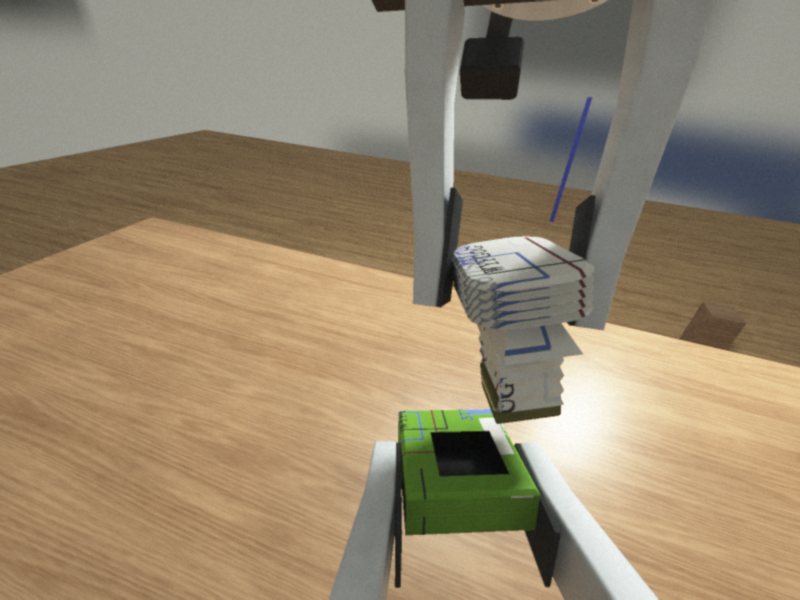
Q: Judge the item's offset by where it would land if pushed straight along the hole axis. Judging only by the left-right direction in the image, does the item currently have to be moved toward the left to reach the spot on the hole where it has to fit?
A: Yes
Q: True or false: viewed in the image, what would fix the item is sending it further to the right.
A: False
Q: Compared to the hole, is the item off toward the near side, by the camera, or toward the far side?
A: Toward the far side, 15.4 mm.
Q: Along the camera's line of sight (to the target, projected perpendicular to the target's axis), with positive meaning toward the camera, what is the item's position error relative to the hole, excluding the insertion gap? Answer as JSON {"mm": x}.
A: {"mm": -15.4}
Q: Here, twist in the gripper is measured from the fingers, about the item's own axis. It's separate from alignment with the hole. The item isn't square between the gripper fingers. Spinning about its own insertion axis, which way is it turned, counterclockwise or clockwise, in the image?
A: counterclockwise
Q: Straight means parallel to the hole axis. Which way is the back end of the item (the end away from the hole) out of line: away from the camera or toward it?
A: Toward it
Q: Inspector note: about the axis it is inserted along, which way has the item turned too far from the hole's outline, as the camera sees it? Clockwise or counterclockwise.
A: clockwise
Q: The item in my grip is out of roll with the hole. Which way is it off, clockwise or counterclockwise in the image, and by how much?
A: Clockwise, by 3°.
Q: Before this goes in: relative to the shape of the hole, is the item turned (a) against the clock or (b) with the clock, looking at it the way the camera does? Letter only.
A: b
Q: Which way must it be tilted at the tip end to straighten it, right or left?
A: left
